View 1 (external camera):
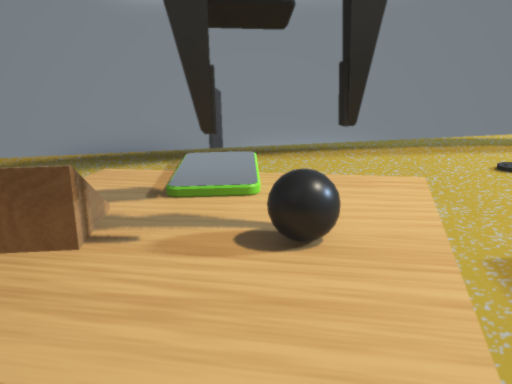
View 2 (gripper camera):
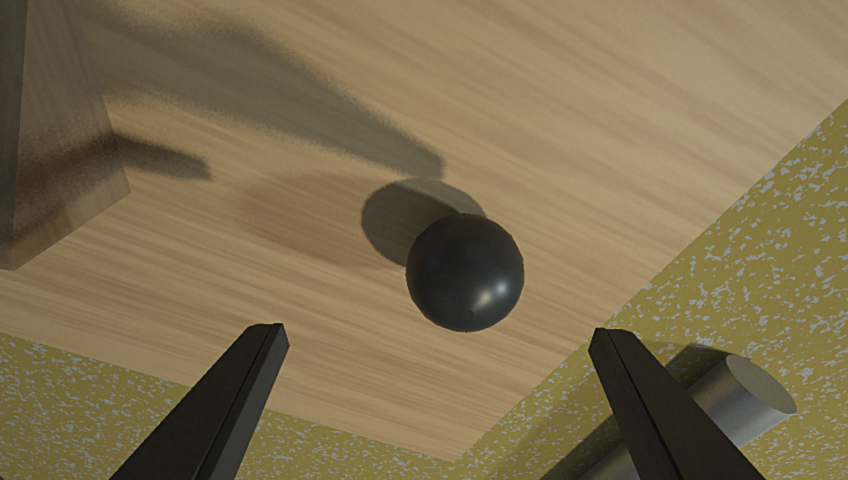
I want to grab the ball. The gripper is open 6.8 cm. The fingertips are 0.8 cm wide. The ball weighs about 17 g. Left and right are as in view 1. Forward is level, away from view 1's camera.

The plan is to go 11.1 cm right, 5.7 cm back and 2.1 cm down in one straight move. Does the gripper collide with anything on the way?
No.
